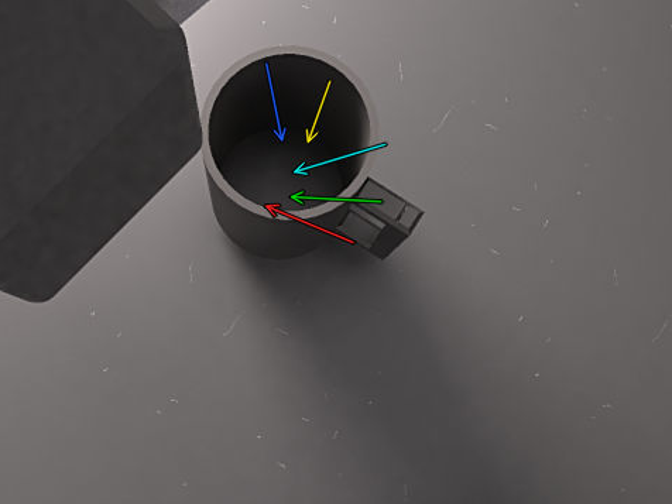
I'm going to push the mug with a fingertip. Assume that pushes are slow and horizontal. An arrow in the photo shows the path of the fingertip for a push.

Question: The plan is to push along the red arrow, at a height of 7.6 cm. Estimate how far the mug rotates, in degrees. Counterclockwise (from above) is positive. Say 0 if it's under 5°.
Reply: -32
